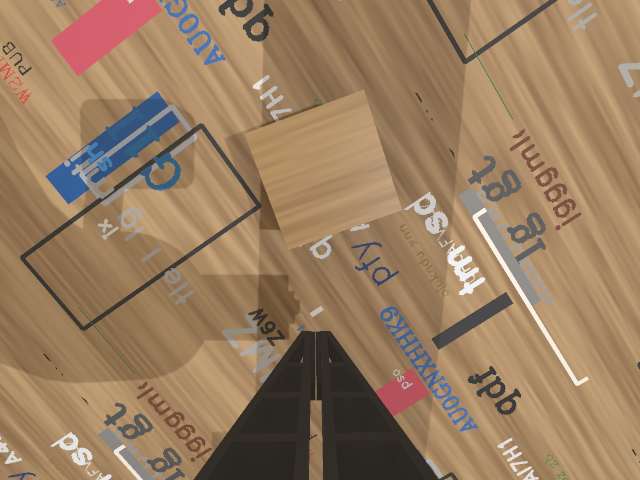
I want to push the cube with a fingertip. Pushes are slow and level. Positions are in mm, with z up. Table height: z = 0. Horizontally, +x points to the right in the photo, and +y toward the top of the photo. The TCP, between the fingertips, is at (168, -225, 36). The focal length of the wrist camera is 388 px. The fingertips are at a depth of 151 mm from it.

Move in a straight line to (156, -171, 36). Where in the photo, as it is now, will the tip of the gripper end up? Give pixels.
(283, 201)

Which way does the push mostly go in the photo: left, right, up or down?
up

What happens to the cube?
It slides, and turns clockwise by about 25° (seen from above).

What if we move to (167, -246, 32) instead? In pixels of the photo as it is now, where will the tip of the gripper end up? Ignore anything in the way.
(313, 383)

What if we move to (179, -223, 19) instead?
(340, 317)

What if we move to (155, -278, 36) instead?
(285, 458)

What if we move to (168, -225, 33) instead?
(315, 337)

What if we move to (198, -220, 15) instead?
(382, 308)
